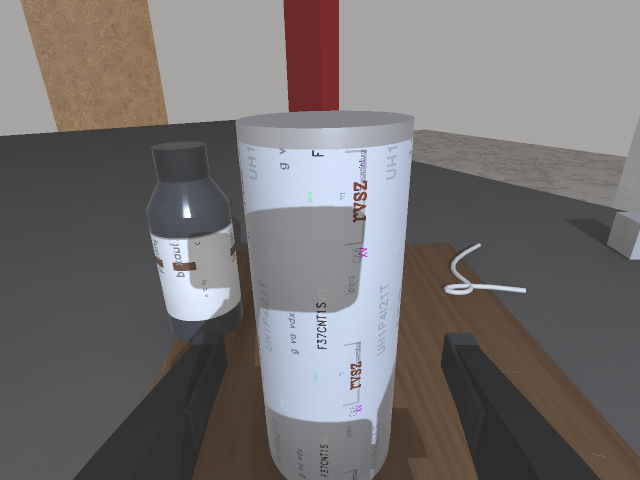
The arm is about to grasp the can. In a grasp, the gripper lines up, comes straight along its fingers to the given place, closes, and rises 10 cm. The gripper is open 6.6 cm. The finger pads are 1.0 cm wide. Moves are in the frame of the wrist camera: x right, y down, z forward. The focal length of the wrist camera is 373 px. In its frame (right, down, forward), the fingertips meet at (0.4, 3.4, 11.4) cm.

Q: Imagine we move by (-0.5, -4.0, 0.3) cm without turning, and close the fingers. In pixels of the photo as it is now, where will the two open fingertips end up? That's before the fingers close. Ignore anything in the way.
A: (213, 219) and (422, 217)

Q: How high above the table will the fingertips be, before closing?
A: 10.5 cm

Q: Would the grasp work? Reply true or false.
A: true

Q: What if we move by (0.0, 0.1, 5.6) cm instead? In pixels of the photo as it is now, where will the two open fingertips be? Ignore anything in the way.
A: (256, 315) and (401, 315)

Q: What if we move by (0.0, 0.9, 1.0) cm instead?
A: (233, 368) and (432, 369)
